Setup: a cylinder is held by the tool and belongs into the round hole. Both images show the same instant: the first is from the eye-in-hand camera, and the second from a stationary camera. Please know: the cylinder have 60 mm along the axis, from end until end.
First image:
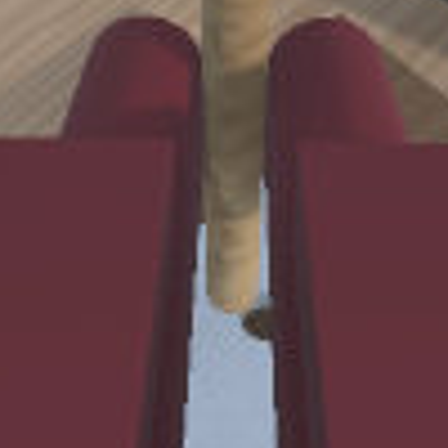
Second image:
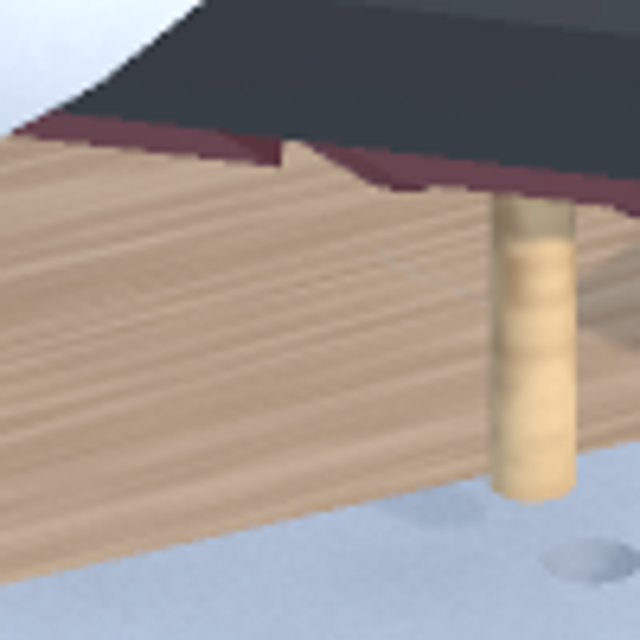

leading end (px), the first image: (232, 291)
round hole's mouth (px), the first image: (268, 316)
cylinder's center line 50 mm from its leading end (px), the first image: (236, 8)
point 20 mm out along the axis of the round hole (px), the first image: (274, 228)
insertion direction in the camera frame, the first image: [0.00, 0.60, 0.80]
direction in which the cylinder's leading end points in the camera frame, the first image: [0.00, 0.60, 0.80]
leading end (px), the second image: (531, 482)
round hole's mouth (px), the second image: (592, 561)
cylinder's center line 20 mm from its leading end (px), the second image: (532, 224)
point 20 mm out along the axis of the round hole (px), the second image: (593, 305)
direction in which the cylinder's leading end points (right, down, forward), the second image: [-0.01, 0.92, 0.40]
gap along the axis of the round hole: 5 mm
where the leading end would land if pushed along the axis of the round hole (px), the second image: (531, 550)
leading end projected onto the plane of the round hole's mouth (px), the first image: (231, 313)
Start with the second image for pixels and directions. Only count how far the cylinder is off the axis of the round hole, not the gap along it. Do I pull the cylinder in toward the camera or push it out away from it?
Pull it in toward the camera, 2 mm.
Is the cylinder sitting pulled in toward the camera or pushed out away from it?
Pushed out away from the camera, 2 mm.
